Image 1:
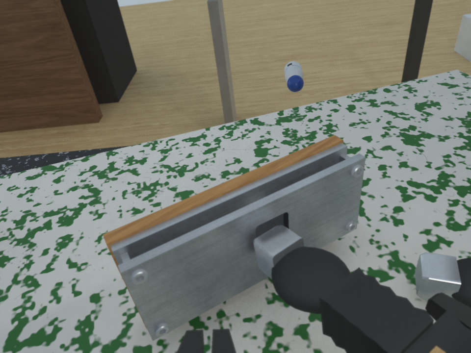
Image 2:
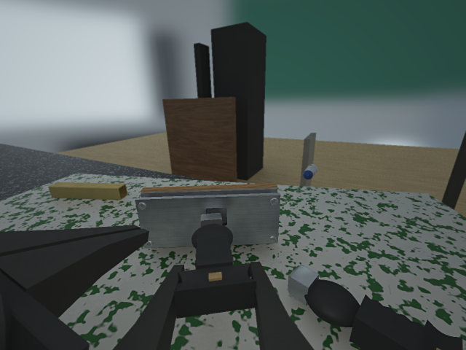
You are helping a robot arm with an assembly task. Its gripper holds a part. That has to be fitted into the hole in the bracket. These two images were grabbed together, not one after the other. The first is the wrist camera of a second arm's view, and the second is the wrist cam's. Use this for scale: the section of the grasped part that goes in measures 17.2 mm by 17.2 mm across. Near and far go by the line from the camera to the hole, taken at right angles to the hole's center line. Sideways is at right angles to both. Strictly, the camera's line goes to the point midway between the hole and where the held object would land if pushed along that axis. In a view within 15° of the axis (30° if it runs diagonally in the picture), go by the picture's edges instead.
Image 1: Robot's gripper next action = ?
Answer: Swing the part's tail end 9° to the left and 4° away from the viewer, pivoting on its tip. Shift the part 5.4 mm to the right and 0.8 mm toward the viewer. Then guide it straight in.
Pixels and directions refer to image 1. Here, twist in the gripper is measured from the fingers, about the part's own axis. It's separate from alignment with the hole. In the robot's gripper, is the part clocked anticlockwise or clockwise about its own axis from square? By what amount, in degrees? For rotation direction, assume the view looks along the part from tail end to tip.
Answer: 0°
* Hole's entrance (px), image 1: (273, 232)
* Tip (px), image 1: (267, 244)
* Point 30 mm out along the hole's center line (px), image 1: (314, 276)
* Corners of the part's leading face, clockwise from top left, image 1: (252, 240), (277, 224), (281, 248), (257, 263)
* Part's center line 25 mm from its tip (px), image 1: (305, 273)
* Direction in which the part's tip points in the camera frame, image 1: [-0.55, -0.34, 0.76]
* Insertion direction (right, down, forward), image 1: [-0.48, -0.49, 0.73]
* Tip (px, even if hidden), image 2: (211, 221)
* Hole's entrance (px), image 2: (216, 217)
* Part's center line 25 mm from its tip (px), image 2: (212, 235)
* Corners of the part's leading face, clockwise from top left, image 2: (202, 214), (219, 213), (220, 228), (203, 230)
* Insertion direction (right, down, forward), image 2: [-0.03, -0.33, 0.94]
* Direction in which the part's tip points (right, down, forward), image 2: [-0.13, -0.21, 0.97]
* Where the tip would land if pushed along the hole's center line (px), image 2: (211, 220)
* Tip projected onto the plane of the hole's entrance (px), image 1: (265, 241)
